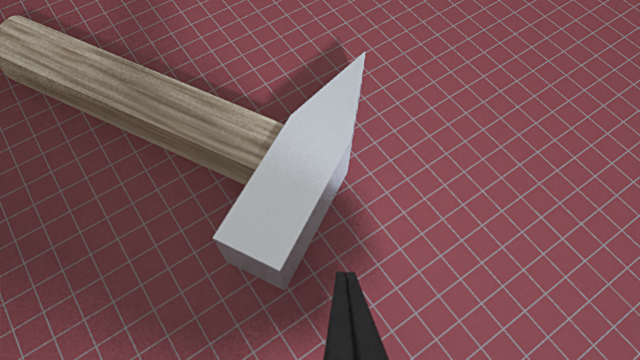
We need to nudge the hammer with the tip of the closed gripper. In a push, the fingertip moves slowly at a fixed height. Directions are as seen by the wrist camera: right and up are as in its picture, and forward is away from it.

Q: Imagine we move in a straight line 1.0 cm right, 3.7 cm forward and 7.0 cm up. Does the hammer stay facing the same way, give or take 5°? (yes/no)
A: yes

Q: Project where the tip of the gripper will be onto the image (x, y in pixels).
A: [362, 111]

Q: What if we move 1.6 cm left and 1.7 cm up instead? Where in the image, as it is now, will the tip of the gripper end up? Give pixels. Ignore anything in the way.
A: [300, 240]

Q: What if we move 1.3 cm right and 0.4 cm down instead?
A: [379, 296]

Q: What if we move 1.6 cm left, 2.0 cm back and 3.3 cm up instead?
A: [299, 197]

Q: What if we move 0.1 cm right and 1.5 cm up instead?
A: [348, 245]

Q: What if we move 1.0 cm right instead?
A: [373, 286]
